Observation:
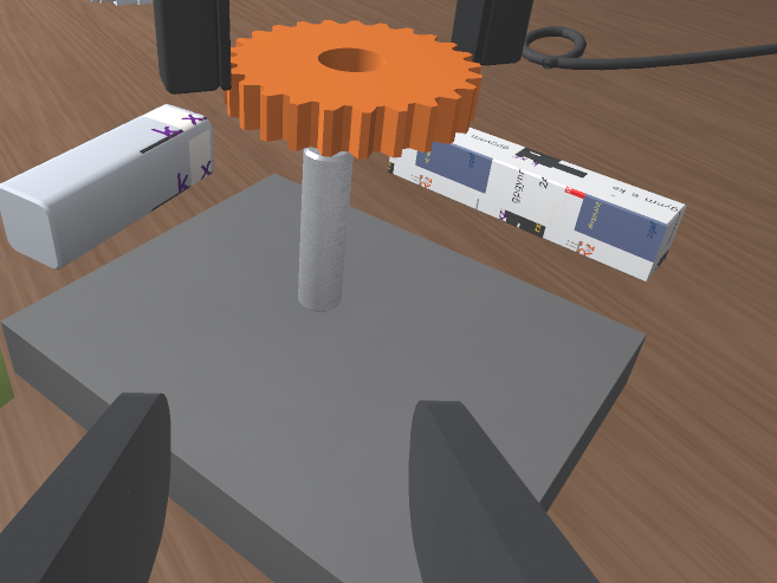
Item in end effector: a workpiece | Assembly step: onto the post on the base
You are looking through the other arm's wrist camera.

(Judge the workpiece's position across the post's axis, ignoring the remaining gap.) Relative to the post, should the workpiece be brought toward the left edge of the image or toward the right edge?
It should be brought toward the left edge.
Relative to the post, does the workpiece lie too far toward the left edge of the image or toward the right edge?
It lies too far toward the right edge.
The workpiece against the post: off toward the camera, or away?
toward the camera
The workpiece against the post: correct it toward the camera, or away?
away
